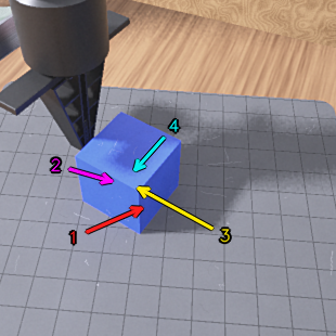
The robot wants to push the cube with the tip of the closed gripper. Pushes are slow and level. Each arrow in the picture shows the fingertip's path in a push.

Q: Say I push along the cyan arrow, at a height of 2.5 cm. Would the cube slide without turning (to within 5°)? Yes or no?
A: Yes
